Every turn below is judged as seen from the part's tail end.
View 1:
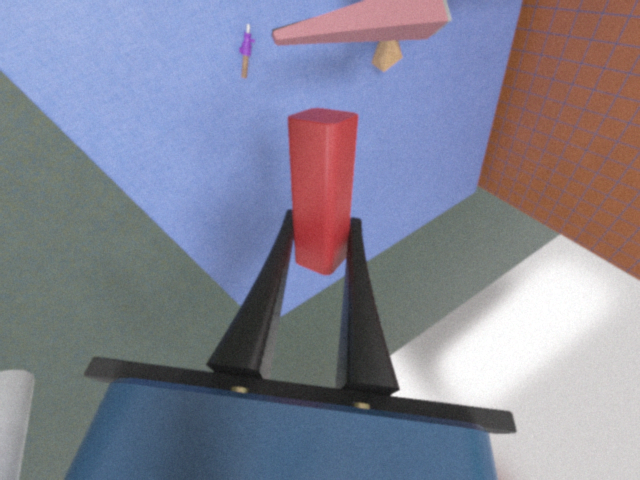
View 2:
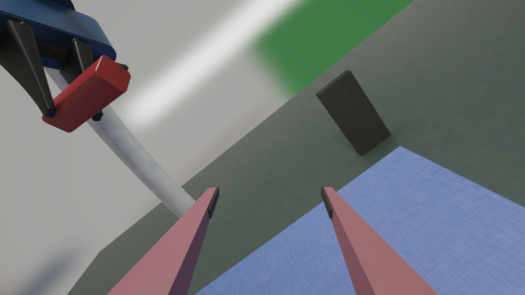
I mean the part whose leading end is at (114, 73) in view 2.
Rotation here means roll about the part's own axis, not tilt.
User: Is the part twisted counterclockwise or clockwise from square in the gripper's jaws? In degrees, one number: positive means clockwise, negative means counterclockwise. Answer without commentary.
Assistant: -27

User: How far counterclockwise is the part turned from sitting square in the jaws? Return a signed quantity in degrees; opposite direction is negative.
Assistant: +27
